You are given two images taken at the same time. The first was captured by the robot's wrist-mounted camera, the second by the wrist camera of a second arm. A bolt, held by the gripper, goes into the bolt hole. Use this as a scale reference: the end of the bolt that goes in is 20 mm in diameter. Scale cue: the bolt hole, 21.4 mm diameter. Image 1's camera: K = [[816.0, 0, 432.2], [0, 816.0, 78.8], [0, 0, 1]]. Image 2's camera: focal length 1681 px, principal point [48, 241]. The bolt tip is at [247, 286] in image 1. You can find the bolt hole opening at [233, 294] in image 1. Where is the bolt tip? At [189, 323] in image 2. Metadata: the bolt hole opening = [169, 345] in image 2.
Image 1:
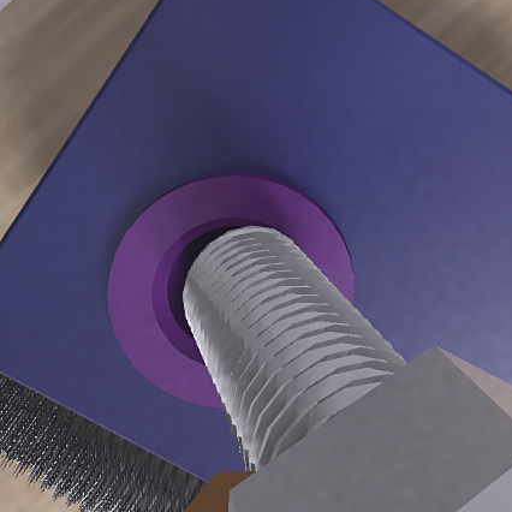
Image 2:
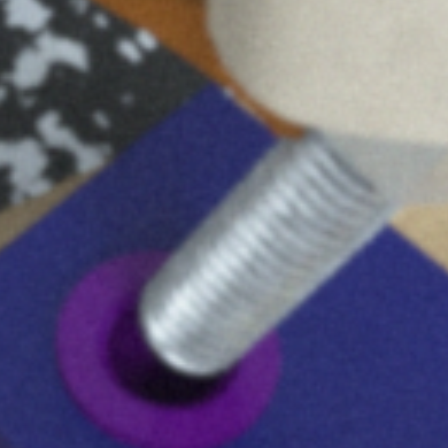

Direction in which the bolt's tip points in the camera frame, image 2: [-0.38, 0.48, 0.79]
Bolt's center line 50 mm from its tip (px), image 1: [348, 448]
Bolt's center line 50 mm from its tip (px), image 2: [339, 173]
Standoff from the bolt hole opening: 0.41 cm
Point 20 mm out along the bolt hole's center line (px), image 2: [188, 284]
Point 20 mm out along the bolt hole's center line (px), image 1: [217, 349]
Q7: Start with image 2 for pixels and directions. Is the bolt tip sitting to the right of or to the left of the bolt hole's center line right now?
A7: Right
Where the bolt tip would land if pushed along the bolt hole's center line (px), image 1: [249, 277]
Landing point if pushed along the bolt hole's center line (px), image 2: [185, 335]
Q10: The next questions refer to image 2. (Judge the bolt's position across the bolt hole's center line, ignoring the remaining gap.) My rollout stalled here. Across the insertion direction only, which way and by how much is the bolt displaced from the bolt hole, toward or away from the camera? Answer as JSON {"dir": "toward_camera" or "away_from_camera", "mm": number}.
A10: {"dir": "away_from_camera", "mm": 3.0}
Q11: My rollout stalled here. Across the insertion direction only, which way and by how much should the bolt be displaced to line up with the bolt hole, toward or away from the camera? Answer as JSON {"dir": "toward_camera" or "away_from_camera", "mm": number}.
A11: {"dir": "toward_camera", "mm": 3.0}
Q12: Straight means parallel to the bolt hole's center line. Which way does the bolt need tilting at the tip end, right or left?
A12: Right
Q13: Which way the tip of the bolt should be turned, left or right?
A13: It should be turned to the right.
